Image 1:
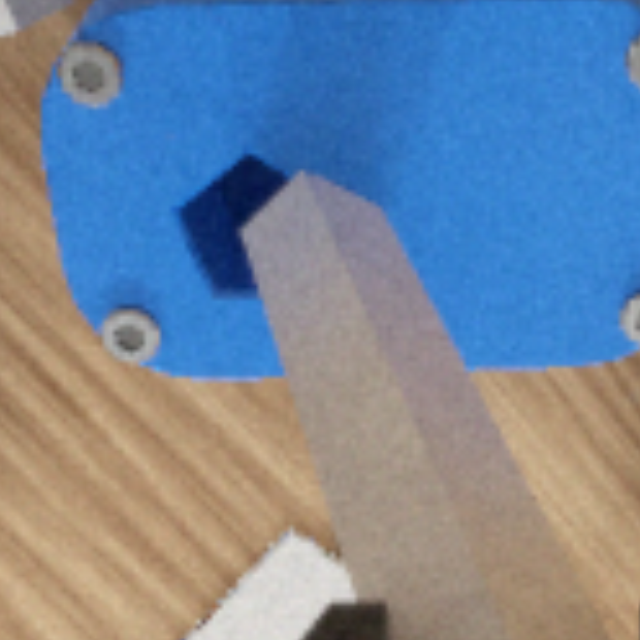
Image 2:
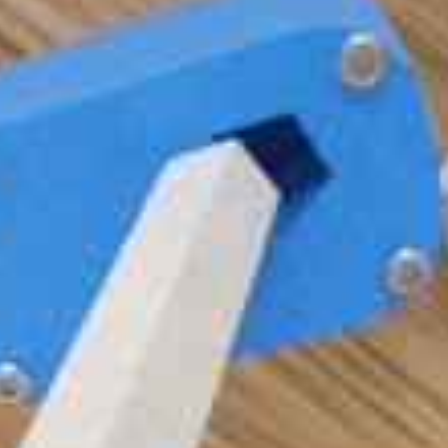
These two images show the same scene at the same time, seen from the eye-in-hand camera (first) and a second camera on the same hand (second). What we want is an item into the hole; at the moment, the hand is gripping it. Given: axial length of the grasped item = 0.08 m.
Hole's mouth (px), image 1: (256, 232)
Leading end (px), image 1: (314, 240)
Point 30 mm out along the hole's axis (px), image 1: (228, 377)
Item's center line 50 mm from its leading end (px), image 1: (424, 506)
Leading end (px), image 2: (219, 195)
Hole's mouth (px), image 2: (266, 178)
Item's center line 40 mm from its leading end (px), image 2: (142, 379)
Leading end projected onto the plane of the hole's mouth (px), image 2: (219, 190)
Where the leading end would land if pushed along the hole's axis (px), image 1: (315, 234)

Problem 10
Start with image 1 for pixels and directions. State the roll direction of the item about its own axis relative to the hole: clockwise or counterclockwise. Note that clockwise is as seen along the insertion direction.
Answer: Counterclockwise

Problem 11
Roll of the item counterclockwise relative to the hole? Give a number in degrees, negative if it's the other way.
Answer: +5

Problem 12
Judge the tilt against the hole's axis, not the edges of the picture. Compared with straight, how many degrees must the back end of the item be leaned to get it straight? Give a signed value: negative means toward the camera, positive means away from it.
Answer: +3°

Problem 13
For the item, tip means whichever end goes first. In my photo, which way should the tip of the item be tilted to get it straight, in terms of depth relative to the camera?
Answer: Toward the camera

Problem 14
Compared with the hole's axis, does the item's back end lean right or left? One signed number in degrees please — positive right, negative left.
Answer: +10

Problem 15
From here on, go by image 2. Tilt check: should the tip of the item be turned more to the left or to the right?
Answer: left

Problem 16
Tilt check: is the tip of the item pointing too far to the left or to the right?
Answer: right

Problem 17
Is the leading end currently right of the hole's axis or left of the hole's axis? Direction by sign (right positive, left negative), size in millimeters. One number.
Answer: -5.3
